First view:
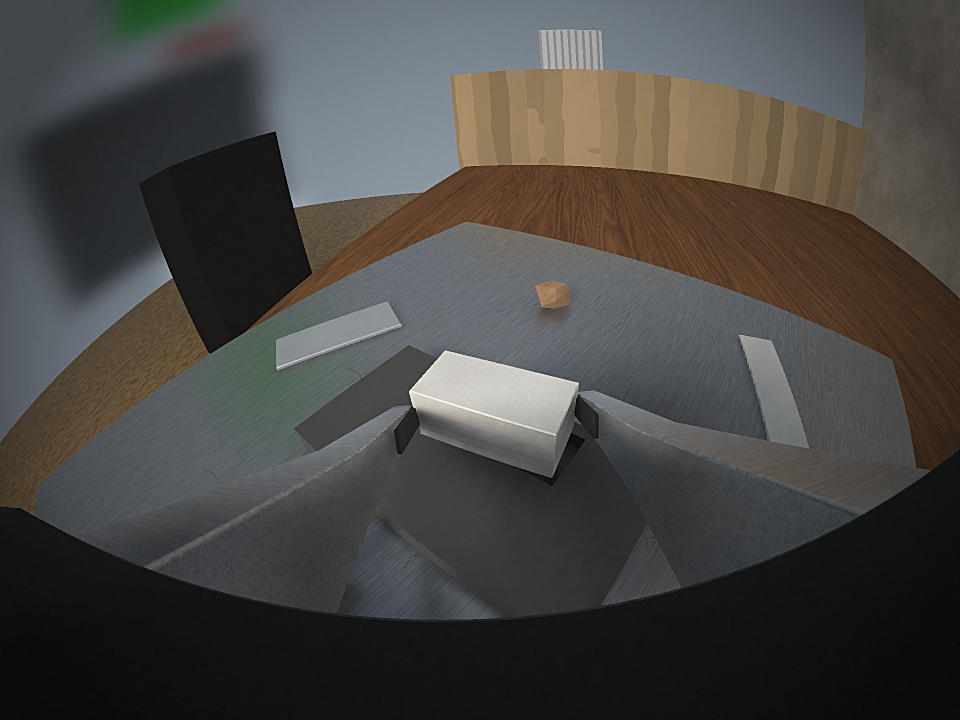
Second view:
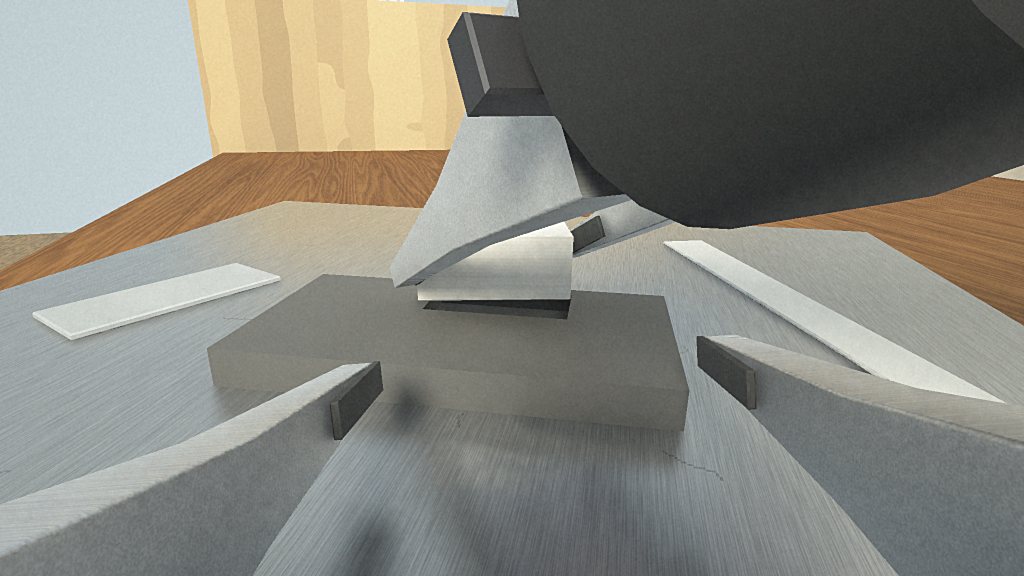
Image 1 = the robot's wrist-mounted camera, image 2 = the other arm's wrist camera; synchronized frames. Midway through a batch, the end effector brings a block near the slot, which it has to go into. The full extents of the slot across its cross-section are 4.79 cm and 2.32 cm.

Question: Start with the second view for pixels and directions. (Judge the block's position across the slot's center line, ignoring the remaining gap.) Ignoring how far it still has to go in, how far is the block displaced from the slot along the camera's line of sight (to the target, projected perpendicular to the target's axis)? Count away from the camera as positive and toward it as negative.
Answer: -7.4 mm
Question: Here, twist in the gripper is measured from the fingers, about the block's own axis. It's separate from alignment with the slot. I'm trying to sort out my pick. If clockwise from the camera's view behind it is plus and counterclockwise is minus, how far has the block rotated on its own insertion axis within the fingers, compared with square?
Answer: 28°
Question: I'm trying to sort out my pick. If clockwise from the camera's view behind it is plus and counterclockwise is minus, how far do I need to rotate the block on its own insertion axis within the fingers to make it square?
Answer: -28°
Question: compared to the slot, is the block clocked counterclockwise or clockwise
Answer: counterclockwise
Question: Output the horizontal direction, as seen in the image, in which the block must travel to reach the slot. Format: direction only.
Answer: right
